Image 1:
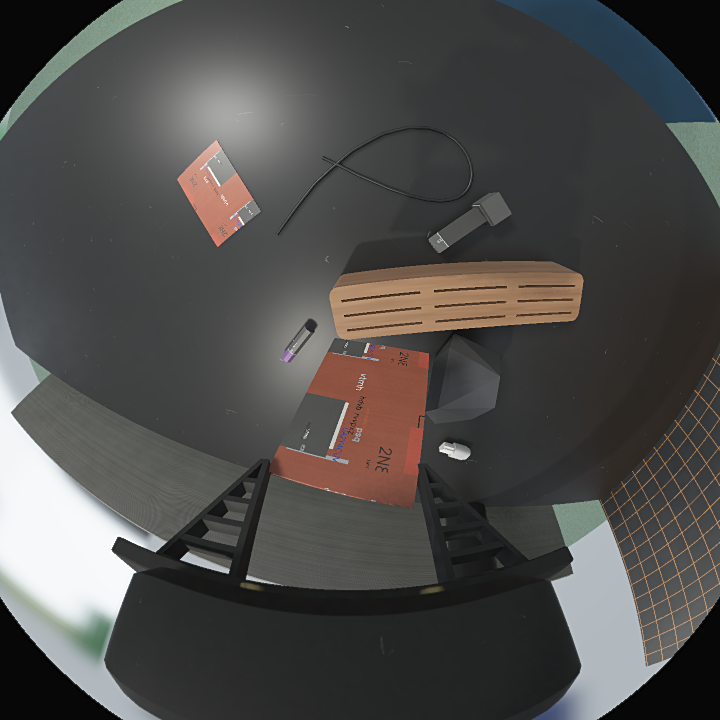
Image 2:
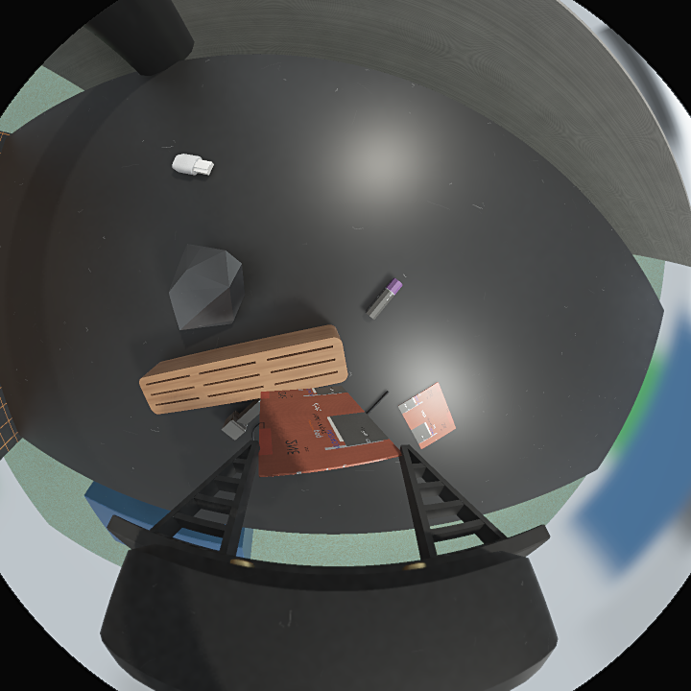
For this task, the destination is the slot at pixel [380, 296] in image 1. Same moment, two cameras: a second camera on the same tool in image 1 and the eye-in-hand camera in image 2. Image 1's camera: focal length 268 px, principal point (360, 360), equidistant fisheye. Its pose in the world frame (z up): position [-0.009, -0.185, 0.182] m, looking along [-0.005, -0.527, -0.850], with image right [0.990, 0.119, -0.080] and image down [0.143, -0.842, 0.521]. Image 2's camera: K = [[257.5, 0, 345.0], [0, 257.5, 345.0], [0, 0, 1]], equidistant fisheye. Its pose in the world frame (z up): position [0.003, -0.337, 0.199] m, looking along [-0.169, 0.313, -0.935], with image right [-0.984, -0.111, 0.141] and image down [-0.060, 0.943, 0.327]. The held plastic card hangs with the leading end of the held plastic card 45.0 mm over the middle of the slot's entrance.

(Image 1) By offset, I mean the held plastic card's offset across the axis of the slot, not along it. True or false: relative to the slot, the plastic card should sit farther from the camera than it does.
False

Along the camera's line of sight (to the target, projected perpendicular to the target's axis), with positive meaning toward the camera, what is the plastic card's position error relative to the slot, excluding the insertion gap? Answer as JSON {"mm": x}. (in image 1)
{"mm": -14.2}

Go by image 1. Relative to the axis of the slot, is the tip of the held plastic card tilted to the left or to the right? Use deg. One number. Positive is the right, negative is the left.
9

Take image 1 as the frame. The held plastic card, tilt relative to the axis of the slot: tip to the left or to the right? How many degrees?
right, 9°

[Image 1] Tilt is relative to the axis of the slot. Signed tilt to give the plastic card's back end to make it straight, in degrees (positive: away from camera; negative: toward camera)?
-9°

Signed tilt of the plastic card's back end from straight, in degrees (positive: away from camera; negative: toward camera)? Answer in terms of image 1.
+9°

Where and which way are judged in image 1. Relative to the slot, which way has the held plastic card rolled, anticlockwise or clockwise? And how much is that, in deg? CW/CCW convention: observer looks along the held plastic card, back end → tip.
clockwise, 12°
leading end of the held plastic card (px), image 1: (381, 345)
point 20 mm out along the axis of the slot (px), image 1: (380, 306)
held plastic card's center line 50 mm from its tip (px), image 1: (360, 415)
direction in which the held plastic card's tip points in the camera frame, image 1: [0.23, -0.63, 0.74]
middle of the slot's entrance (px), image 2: (305, 378)
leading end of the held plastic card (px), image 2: (302, 389)
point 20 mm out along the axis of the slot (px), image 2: (305, 389)
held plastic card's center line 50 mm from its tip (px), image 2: (316, 424)
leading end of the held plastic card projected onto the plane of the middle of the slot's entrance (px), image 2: (302, 362)
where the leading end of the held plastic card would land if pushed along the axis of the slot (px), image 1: (381, 315)
